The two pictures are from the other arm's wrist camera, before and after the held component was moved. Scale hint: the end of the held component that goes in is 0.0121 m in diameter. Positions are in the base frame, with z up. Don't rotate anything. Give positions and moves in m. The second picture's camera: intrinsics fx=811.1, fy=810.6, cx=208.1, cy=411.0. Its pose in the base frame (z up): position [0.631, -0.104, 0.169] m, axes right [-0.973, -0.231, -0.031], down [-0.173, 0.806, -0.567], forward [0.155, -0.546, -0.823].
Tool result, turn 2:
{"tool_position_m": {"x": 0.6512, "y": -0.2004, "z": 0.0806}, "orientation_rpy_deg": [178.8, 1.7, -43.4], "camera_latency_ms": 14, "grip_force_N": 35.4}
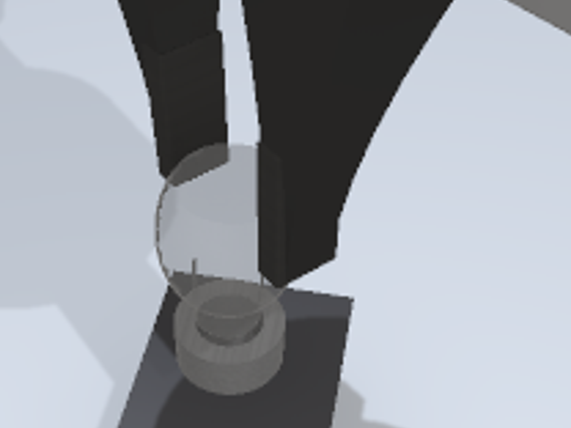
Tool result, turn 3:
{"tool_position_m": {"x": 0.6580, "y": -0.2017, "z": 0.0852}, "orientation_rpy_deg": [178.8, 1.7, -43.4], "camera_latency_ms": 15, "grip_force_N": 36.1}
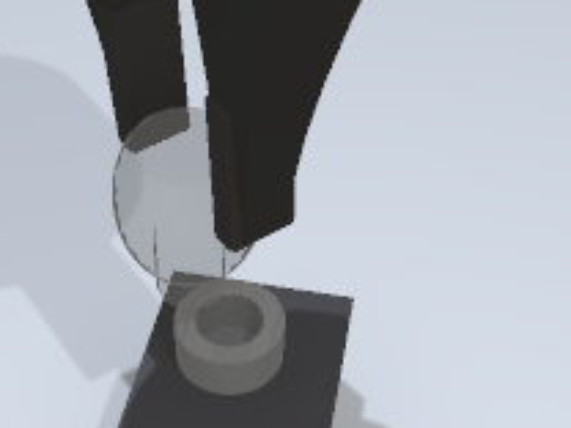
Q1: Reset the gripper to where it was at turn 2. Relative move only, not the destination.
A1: {"x": -0.0068, "y": 0.0013, "z": -0.0046}
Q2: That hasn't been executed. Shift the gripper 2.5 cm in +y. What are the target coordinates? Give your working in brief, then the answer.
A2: Now at {"x": 0.6580, "y": -0.2017, "z": 0.0852}
Move by {"x": 0.0000, "y": 0.0250, "z": 0.0000}
x: 0.6580 + 0.0000 = 0.6580
y: -0.2017 + 0.0250 = -0.1767
z: 0.0852 + 0.0000 = 0.0852
So: {"x": 0.6580, "y": -0.1767, "z": 0.0852}
